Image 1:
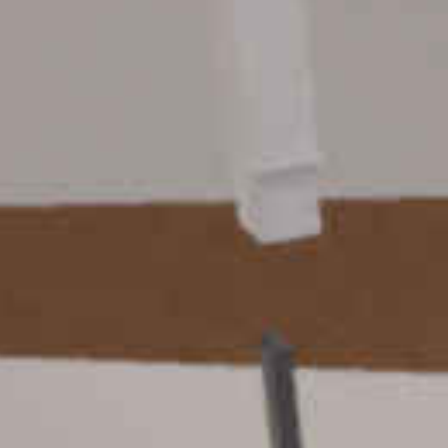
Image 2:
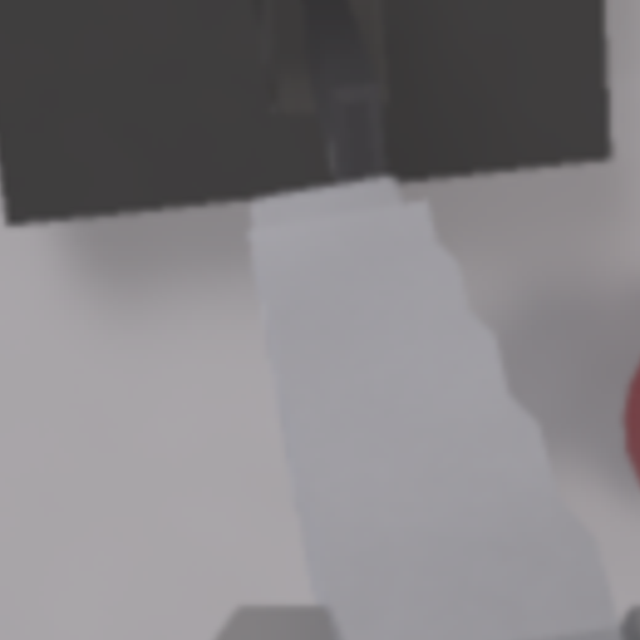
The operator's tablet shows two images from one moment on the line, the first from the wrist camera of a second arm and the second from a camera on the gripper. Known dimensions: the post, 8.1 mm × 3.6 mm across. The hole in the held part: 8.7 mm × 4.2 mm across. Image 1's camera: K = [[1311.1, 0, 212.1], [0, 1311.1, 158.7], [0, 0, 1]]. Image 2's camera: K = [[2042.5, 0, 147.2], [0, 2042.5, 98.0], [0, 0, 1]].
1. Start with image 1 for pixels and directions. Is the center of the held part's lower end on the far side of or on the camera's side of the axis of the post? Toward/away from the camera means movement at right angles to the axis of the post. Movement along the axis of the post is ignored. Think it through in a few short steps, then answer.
Image 1: leading end at (279, 228), post at (274, 337)
Image 2: leading end at (338, 288), post at (359, 143)
Let g be the gap along the axis, d the offset away from image 1's camera, and s the offset to the right in image 1
s ≈ 2.6 mm
In image 1 it looks 16.5 mm out along the axis: 0.95 g + 0.3 d = 16.5
In image 2 it looks 8.5 mm out along the axis: 0.35 g + 0.86 d - 0.36 s = 8.5
Solving: g = 16.0 mm, d = 4.5 mm
Final answer: Far side
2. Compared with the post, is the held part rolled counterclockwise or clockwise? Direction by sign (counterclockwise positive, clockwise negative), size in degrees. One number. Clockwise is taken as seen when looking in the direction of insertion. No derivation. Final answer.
3
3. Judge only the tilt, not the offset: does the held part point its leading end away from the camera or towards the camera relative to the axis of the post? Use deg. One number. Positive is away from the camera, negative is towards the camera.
3
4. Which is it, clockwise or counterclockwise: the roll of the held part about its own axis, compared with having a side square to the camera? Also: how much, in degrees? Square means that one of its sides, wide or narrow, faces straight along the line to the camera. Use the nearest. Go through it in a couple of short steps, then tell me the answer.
Across its leading end, its midline runs from (249, 234) to (308, 223)
Square to the camera, that would run from (248, 232) to (309, 225)
So it's rolled about 15° counterclockwise
Final answer: Counterclockwise, 15°
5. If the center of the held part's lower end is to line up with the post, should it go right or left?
Left
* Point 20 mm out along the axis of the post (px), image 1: (260, 210)
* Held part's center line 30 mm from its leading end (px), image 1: (256, 37)
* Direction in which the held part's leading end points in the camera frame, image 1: [0.12, 0.97, 0.22]
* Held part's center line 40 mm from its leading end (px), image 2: (436, 598)
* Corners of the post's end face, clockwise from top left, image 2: (343, 103), (368, 100), (375, 182), (350, 185)
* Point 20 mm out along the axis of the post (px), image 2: (393, 251)
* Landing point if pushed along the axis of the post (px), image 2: (317, 199)
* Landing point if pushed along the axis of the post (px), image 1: (289, 326)
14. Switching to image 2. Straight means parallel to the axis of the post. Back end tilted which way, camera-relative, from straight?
Toward the camera.
